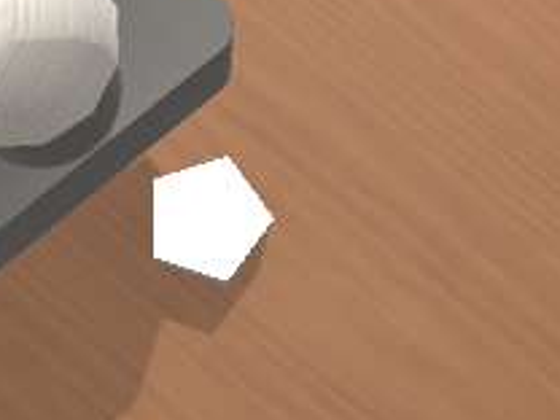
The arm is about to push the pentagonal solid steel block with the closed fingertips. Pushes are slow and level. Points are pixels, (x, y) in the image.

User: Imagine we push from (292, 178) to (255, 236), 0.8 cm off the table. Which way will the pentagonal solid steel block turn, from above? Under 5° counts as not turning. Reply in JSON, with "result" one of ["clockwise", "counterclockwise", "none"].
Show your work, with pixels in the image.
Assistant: In the image, it goes mostly down.
The center of mass is at (207, 221).
The push's line passes right of the center of mass.
Pushing down, right of the center of mass, turns it clockwise.
Answer: {"result": "clockwise"}
